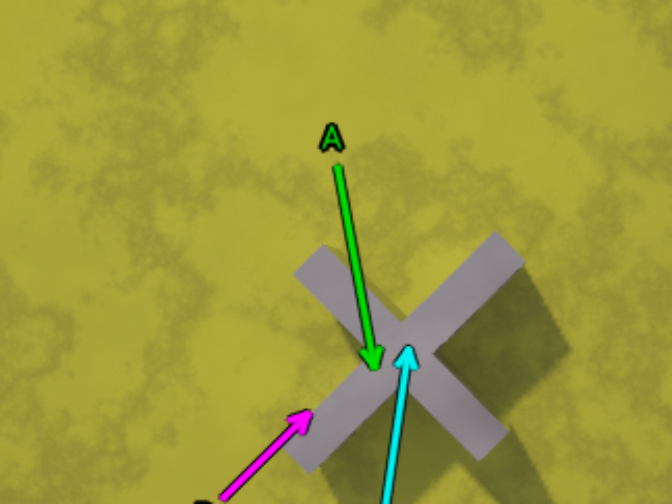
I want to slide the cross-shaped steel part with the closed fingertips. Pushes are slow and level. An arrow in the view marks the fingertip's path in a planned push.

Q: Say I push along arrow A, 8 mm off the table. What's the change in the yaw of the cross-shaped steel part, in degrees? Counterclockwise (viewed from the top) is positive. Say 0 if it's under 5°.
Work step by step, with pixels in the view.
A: The push goes from [337, 167] to [374, 366].
In the view, it goes mostly down.
The center of mass is at [406, 351].
The push's line passes left of the center of mass.
Pushing down, left of the center of mass, turns it counterclockwise.
Answer: 40
